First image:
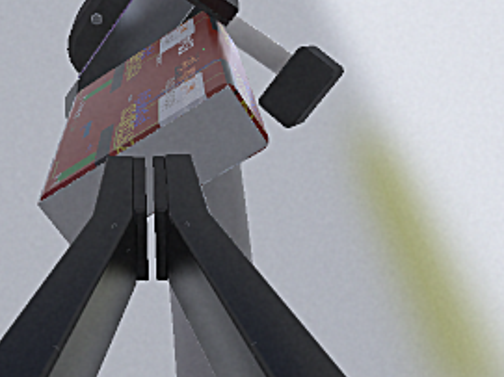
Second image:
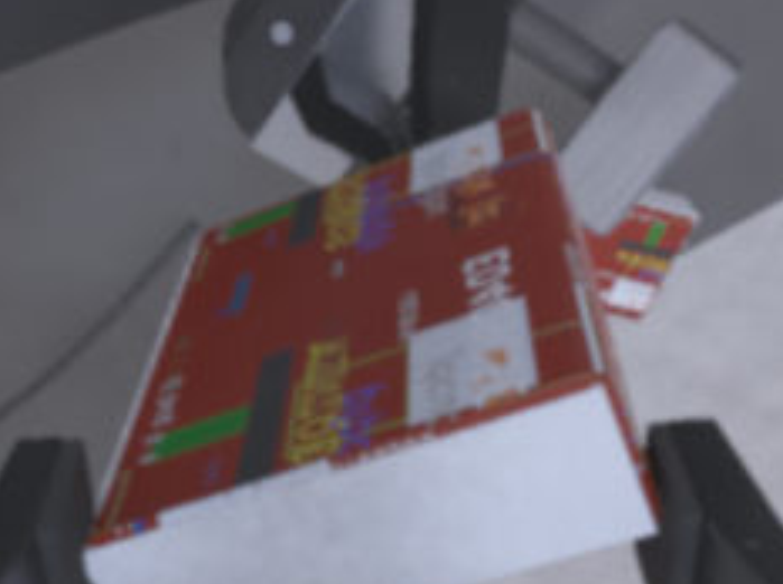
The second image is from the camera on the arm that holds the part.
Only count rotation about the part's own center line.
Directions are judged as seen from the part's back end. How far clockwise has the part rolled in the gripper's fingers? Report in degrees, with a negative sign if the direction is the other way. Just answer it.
-21
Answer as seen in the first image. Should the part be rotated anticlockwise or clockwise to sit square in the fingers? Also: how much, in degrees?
anticlockwise, 21°
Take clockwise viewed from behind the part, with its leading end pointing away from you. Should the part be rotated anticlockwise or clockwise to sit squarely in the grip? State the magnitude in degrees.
clockwise, 21°
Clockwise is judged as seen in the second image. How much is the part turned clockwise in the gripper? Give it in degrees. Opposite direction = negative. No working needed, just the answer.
-21
